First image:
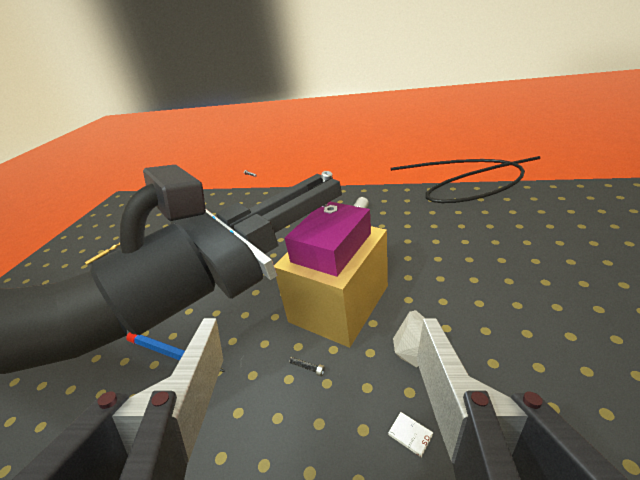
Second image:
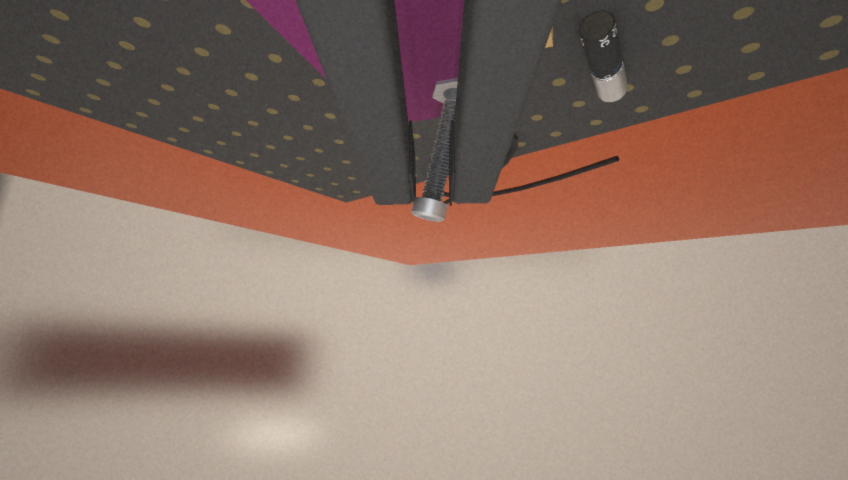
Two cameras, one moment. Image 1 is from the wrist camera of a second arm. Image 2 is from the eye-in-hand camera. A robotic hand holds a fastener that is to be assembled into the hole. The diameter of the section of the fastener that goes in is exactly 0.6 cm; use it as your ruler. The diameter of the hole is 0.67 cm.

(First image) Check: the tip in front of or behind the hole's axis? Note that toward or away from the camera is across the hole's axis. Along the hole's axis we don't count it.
in front
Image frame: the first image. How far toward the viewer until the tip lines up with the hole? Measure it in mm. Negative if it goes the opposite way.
-4
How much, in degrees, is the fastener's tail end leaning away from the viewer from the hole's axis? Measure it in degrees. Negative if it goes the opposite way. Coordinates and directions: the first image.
-4
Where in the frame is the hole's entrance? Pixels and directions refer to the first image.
[330, 208]
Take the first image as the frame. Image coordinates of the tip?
[323, 205]
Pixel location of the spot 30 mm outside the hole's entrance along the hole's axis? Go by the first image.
[326, 179]
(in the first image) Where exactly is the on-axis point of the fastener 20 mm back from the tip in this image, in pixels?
[325, 186]
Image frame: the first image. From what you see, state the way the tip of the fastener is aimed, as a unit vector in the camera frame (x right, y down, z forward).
[-0.08, 0.77, 0.63]
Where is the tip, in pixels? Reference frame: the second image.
[454, 103]
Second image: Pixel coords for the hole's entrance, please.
[454, 94]
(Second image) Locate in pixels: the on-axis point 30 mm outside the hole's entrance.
[449, 189]
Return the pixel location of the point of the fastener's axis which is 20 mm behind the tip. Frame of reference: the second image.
[438, 172]
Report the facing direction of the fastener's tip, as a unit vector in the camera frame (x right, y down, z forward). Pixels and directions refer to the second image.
[0.23, -0.97, 0.09]
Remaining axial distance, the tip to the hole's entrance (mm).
7 mm
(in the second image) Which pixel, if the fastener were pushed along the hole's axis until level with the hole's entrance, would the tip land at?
[455, 80]
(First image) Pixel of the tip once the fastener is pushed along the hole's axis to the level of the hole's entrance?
[324, 211]
